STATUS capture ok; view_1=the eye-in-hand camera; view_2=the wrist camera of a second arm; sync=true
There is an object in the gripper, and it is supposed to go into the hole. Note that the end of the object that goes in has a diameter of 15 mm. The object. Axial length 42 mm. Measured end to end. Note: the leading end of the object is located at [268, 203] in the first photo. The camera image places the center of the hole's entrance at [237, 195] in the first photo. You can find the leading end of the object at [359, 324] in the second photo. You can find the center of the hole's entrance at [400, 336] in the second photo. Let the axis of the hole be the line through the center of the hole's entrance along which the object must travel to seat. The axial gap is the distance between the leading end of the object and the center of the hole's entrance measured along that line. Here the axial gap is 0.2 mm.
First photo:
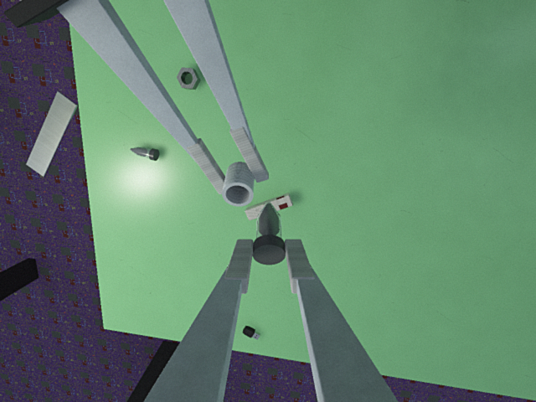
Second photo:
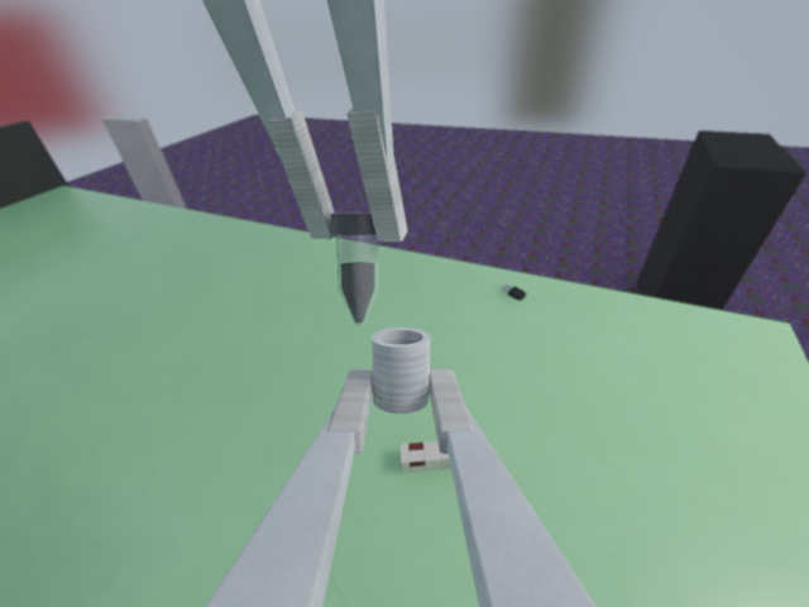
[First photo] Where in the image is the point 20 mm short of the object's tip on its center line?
[268, 226]

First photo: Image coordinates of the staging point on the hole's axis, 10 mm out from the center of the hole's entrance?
[236, 205]

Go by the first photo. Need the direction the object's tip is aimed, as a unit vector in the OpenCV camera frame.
[0.01, -0.65, 0.76]

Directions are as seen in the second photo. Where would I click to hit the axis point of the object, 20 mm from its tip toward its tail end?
[357, 272]

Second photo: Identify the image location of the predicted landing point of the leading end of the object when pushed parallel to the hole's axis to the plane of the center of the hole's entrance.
[359, 324]

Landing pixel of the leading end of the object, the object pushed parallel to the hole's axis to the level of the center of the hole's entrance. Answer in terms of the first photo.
[268, 203]

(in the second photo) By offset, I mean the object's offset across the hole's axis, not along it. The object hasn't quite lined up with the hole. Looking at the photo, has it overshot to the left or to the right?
It has overshot to the left.

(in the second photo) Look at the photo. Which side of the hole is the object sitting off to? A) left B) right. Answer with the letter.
A

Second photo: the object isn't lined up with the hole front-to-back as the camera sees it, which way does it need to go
forward, toward the camera

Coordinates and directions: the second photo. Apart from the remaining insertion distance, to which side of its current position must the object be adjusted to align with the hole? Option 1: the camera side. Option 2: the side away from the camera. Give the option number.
1
